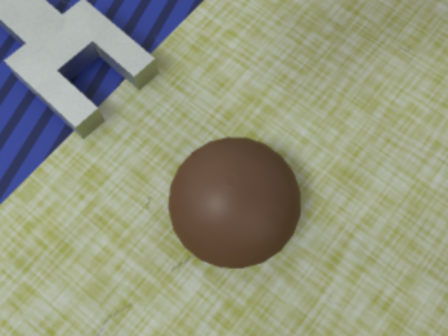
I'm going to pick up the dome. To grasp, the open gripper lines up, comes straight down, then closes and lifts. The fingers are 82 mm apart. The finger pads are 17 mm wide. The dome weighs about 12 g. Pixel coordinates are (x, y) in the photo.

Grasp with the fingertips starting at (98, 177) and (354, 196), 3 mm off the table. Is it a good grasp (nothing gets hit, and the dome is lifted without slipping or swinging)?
Yes
